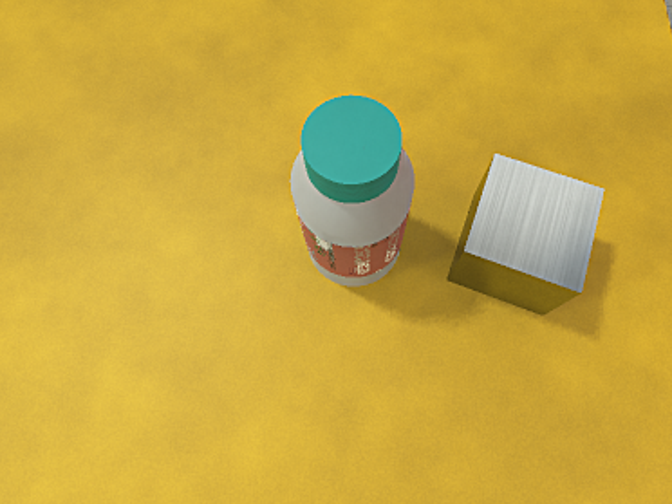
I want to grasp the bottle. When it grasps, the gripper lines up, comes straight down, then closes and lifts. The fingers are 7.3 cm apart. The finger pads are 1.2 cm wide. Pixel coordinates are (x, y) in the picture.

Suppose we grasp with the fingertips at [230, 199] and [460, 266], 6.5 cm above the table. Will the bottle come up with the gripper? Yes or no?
No
